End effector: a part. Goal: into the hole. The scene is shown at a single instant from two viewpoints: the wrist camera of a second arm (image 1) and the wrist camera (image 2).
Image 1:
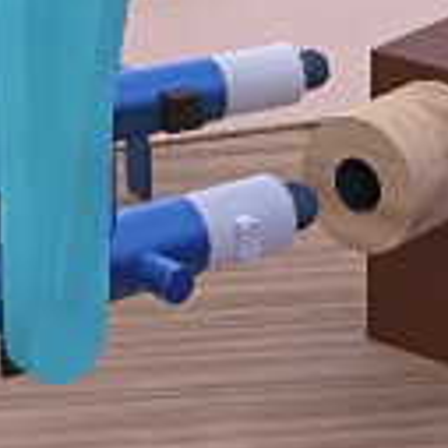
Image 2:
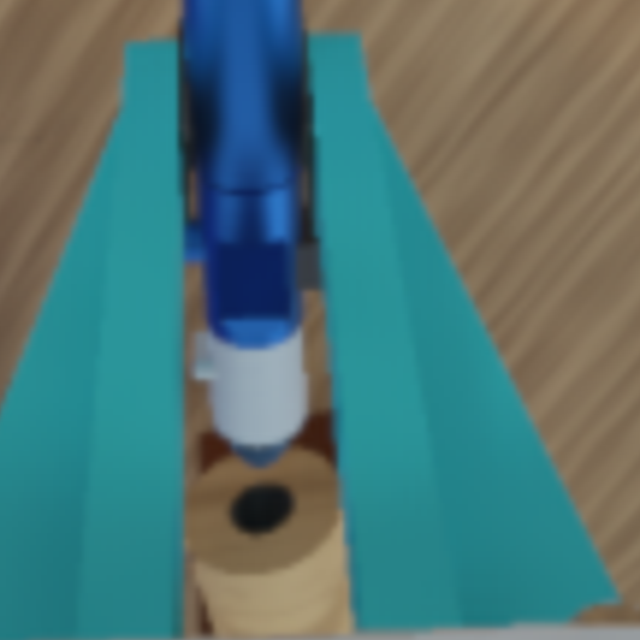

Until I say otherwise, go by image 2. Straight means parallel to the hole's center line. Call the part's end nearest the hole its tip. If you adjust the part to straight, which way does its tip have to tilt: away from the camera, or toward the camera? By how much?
Toward the camera, 4 degrees

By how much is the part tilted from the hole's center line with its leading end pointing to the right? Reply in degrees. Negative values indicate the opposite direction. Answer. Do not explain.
-10

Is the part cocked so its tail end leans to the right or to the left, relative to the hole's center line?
Right

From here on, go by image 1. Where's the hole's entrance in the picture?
[357, 185]

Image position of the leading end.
[306, 202]

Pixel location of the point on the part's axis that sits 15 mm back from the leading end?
[195, 233]

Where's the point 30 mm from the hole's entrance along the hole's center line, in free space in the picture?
[173, 273]

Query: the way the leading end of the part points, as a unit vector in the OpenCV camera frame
[0.80, -0.25, 0.55]

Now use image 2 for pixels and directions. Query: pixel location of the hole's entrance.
[261, 508]

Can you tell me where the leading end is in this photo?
[260, 450]

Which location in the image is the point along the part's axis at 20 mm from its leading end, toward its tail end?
[253, 283]

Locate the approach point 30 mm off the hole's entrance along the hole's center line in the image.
[186, 259]

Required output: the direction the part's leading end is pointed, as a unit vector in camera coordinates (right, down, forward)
[0.04, 0.86, 0.51]

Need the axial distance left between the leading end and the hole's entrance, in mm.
7.0 mm

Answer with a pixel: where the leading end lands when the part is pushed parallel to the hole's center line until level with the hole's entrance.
[276, 505]

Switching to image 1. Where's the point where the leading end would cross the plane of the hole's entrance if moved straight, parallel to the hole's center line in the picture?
[347, 183]
